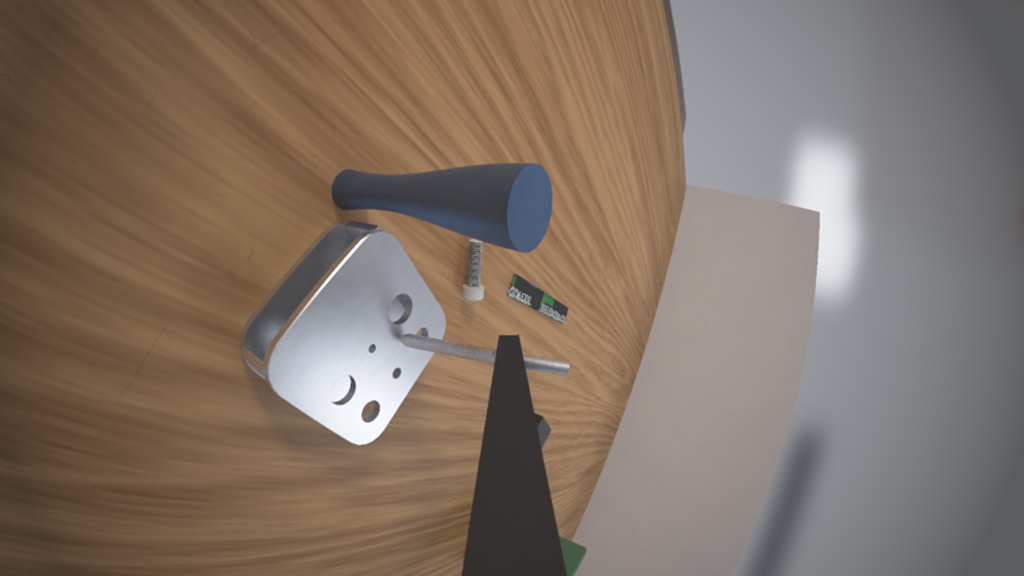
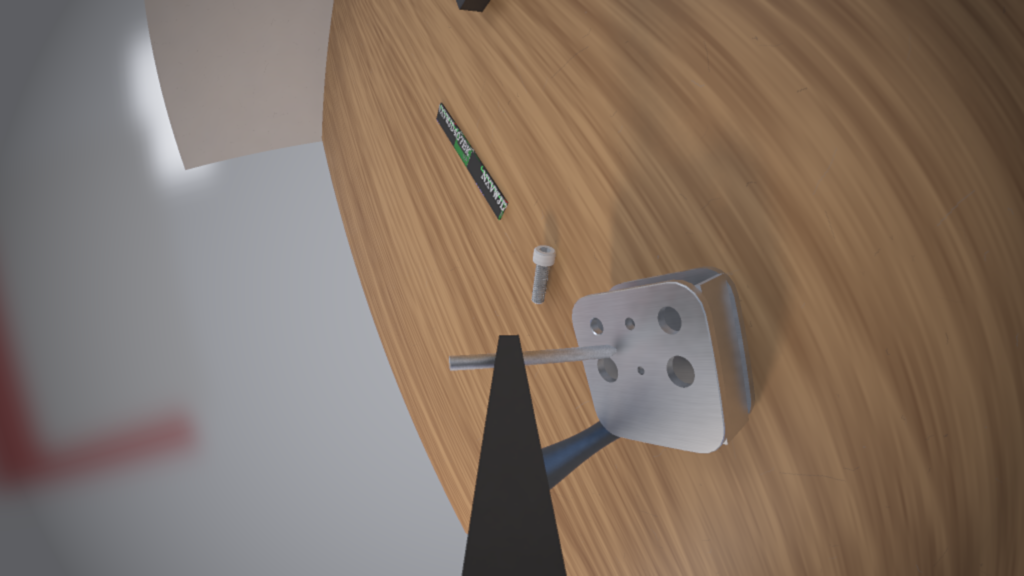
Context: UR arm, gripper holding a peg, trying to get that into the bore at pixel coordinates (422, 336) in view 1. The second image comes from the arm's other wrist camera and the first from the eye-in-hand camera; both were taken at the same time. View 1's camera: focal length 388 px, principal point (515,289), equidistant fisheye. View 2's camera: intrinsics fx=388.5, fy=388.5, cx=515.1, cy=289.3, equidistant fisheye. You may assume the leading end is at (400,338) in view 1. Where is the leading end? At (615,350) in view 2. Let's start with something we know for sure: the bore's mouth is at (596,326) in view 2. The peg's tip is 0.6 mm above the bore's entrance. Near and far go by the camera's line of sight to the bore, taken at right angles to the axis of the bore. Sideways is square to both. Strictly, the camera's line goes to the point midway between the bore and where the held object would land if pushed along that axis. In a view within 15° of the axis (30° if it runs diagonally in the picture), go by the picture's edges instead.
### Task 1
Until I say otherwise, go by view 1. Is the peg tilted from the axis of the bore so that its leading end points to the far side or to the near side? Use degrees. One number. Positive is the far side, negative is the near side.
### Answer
-19

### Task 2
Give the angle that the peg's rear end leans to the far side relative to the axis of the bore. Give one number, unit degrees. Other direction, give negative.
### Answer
19

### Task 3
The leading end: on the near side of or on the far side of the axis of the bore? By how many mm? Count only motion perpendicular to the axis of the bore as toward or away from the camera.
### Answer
13.0 mm to the near side

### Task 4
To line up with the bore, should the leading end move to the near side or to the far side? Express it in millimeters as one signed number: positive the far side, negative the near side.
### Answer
13.0

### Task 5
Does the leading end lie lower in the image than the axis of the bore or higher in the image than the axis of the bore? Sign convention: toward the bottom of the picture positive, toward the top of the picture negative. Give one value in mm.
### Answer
4.4

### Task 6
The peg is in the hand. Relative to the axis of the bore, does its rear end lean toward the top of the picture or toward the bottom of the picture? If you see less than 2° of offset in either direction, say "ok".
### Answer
up

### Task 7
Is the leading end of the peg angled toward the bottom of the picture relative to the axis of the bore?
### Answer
yes
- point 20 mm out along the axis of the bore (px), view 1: (457,350)
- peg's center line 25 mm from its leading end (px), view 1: (458,350)
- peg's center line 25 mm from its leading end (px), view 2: (559,355)
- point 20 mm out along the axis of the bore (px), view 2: (561,341)
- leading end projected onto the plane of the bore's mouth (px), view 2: (616,349)
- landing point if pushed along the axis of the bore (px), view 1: (399,338)
